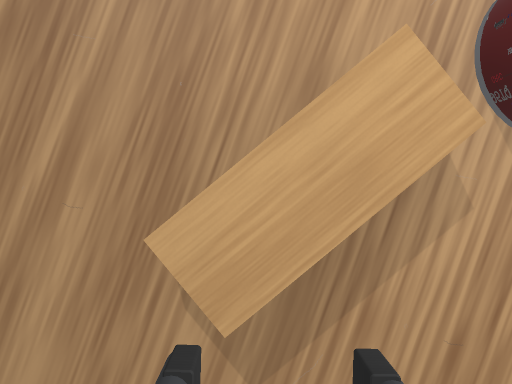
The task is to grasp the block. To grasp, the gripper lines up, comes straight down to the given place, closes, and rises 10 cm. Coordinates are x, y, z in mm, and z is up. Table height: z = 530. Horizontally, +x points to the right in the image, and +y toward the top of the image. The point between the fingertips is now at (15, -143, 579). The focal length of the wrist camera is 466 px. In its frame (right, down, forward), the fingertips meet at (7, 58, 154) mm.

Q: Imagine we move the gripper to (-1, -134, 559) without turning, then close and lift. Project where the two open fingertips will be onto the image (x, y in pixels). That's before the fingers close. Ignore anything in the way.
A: (162, 321) and (297, 324)

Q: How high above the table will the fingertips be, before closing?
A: 29 mm

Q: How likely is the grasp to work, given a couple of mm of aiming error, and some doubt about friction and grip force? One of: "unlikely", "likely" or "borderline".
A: unlikely

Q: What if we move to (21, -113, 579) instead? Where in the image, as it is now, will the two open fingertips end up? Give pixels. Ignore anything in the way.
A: (217, 274) and (369, 278)

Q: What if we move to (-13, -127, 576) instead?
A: (117, 317) and (267, 320)
